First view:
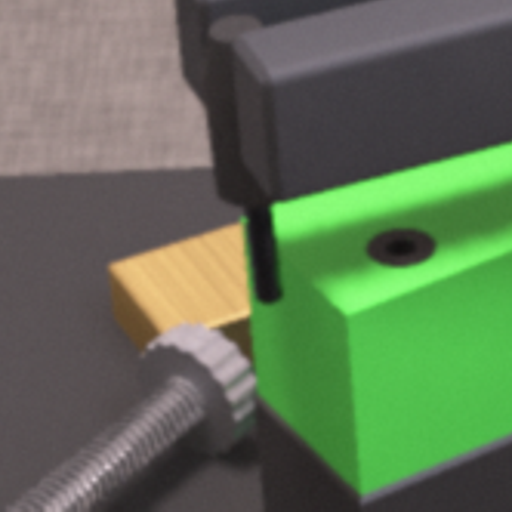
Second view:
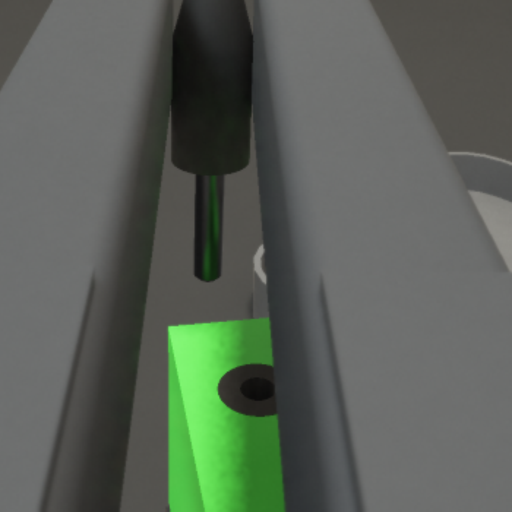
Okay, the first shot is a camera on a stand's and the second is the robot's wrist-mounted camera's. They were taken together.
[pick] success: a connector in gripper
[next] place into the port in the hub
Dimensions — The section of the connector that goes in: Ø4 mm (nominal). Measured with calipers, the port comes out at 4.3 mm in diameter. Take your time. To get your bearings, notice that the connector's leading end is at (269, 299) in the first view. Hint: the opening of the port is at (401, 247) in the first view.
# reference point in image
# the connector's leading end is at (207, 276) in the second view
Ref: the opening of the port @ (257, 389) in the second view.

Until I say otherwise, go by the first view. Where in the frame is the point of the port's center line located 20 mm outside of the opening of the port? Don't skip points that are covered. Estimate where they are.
(392, 123)

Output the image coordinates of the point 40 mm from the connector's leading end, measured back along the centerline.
(237, 41)

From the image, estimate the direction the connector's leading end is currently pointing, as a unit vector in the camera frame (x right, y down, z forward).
[0.13, 0.90, 0.41]

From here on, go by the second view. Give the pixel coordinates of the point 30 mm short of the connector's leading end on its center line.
(212, 74)

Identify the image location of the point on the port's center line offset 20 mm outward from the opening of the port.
(262, 243)

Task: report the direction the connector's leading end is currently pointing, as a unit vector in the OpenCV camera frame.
[-0.03, 0.95, 0.31]

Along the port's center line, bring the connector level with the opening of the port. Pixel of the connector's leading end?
(207, 289)

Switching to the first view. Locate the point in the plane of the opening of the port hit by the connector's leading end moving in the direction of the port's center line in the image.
(270, 312)

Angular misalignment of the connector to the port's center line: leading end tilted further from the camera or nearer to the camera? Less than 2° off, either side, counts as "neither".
neither

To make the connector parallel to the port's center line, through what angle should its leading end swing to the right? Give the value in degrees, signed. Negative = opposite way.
-2

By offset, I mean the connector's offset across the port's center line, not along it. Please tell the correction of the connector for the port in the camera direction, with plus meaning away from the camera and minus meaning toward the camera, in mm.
+13.0 mm

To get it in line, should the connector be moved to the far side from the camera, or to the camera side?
To the far side from the camera, 13.0 mm.
